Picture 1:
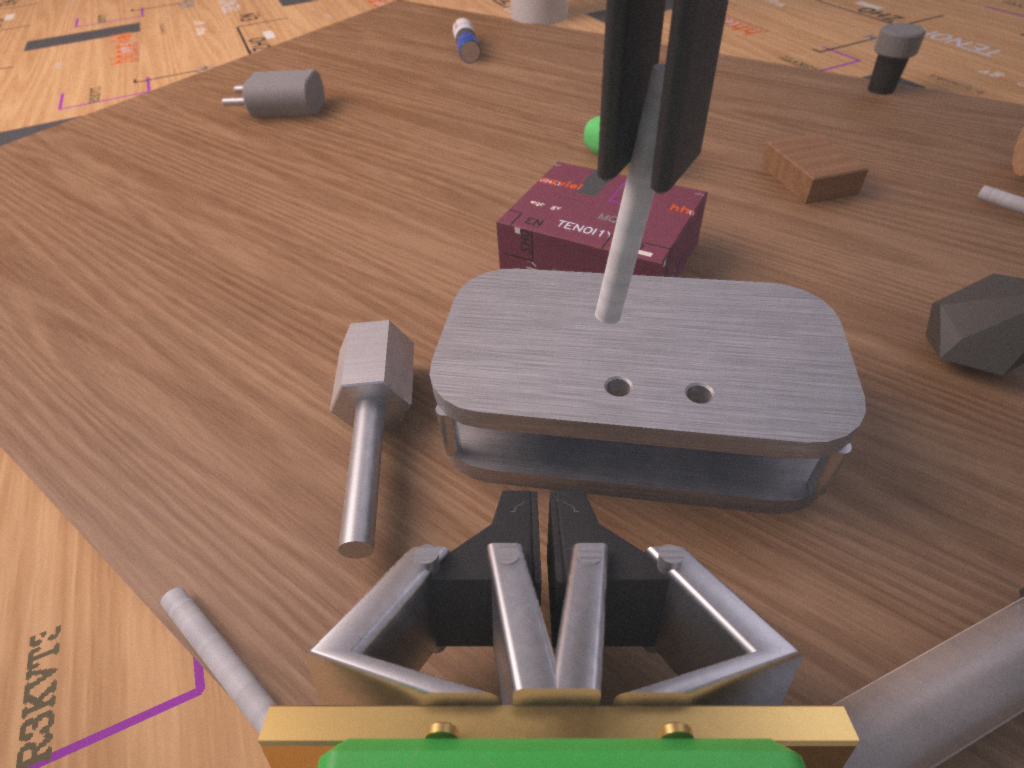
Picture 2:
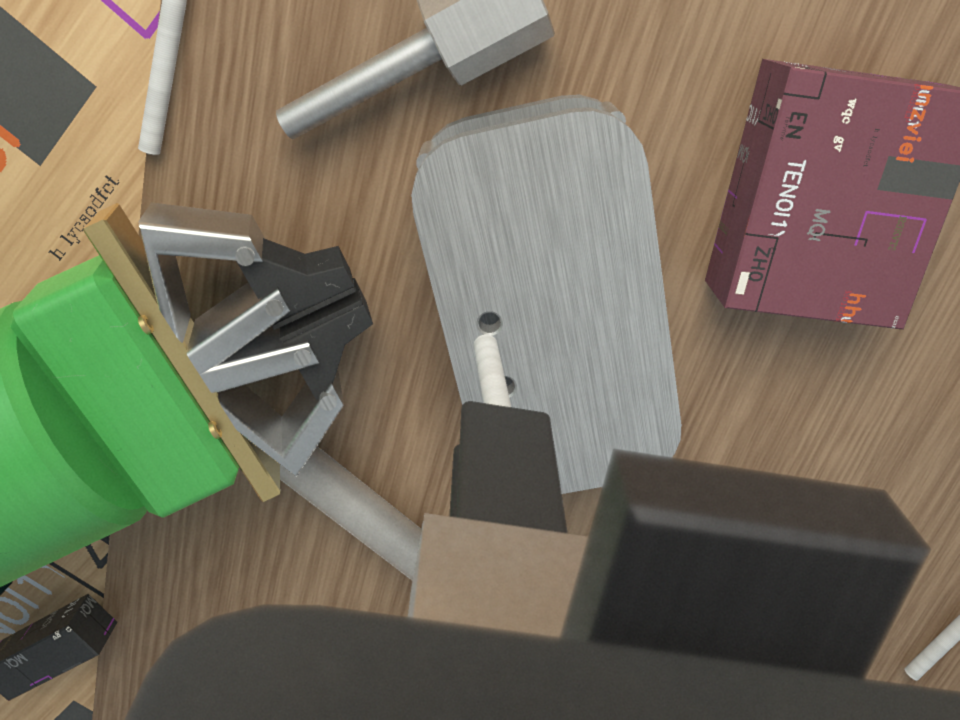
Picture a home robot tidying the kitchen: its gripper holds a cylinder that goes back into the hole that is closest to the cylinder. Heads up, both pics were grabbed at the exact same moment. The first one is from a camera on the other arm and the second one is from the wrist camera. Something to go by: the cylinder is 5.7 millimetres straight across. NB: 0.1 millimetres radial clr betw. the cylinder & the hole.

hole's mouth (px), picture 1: (618, 386)
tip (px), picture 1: (607, 316)
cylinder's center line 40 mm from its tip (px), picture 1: (653, 133)
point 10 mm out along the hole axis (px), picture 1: (621, 357)
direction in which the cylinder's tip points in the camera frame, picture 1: [-0.09, 0.72, 0.69]
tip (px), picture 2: (485, 344)
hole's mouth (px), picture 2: (489, 323)
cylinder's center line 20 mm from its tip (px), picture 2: (494, 391)
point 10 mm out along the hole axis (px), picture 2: (489, 338)
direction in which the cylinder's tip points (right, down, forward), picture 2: [-0.09, -0.53, 0.85]
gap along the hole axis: 22 mm
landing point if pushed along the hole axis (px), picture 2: (485, 310)
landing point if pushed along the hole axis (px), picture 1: (601, 385)

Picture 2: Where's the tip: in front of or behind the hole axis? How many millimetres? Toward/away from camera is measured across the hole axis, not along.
in front, 4 mm

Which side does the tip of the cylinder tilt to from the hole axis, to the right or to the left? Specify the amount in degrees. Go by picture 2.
left, 5.5°

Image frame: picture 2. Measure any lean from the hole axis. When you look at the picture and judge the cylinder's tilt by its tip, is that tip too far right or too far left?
The tip is too far left.

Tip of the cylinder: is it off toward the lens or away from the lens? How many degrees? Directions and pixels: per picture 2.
Toward the lens, 6.7°

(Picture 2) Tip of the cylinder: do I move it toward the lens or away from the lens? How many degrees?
Away from the lens, 6.7°
